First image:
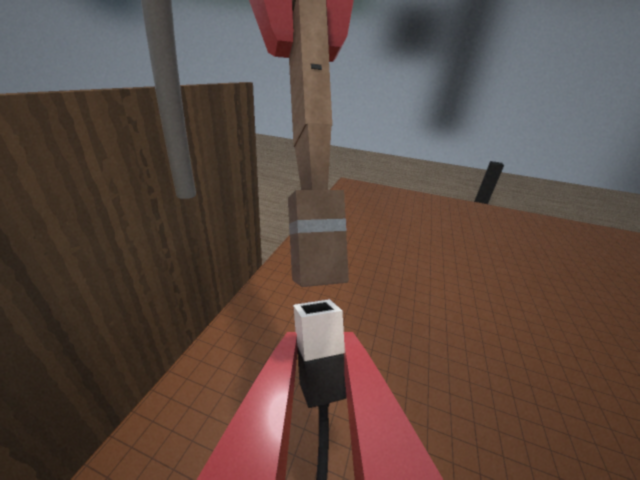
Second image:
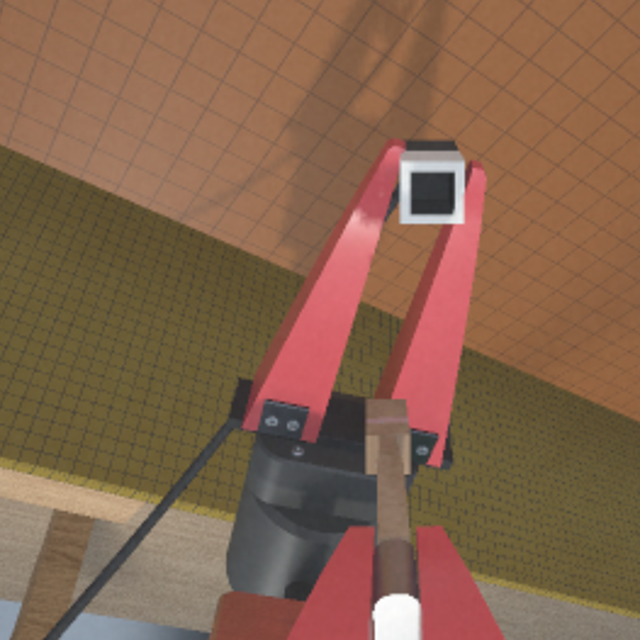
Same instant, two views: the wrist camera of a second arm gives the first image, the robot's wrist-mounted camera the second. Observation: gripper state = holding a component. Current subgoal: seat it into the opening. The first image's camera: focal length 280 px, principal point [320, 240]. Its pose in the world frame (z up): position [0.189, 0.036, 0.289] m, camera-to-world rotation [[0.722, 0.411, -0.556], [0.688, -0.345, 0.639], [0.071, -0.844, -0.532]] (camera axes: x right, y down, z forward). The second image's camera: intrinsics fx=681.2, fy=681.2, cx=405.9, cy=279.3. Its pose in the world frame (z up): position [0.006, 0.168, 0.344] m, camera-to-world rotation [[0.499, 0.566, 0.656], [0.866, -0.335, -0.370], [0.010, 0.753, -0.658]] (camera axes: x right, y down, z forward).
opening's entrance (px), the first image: [316, 307]
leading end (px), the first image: [318, 282]
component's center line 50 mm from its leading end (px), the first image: [308, 80]
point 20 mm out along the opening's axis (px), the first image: [313, 265]
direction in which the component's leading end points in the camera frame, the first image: [0.05, 1.00, 0.00]
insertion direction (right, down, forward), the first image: [0.07, 0.99, 0.08]
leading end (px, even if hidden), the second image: [386, 416]
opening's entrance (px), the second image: [432, 193]
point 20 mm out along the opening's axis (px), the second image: [436, 210]
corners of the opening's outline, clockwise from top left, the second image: [411, 172], [454, 172], [453, 213], [411, 213]
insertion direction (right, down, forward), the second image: [-0.02, -0.35, 0.94]
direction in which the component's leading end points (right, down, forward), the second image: [-0.05, -0.27, 0.96]
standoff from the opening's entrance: 27 mm
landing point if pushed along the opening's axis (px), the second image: [387, 372]
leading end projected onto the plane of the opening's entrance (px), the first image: [325, 384]
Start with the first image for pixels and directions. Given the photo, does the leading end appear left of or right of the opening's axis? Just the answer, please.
right
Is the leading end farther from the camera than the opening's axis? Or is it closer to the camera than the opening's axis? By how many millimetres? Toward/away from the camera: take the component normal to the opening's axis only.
closer, 61 mm
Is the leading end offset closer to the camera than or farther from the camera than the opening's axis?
closer
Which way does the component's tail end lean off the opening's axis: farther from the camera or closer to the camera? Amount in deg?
farther, 5°
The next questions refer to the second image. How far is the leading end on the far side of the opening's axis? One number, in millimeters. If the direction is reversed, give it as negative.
59
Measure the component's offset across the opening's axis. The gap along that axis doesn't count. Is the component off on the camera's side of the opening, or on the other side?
the other side
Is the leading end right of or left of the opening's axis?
left
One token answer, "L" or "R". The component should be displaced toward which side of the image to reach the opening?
R
